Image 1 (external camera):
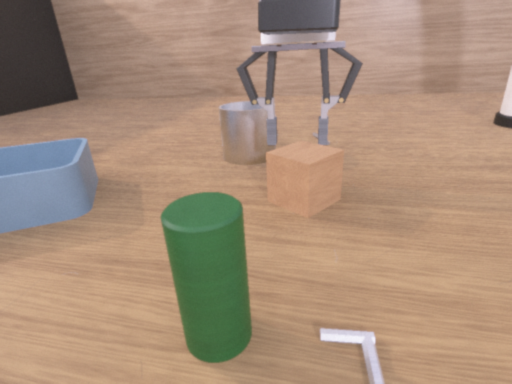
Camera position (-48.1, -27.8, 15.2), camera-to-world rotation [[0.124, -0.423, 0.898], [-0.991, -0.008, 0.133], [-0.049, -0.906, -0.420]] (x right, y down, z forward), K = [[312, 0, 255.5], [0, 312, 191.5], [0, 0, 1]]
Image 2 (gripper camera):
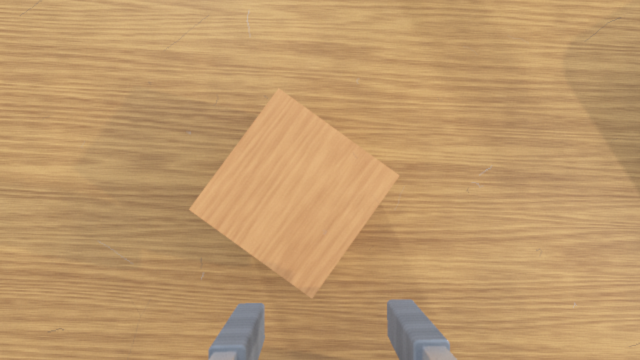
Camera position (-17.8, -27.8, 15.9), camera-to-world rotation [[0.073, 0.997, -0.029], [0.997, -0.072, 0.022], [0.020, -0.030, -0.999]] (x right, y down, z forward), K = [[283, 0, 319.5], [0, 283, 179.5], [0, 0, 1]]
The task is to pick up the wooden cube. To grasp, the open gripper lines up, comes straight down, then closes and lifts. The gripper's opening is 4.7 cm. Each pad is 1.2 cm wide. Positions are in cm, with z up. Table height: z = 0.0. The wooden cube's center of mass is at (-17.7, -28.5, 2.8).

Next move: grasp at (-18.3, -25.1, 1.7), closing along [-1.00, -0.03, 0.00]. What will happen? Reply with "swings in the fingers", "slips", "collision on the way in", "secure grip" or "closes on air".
slips
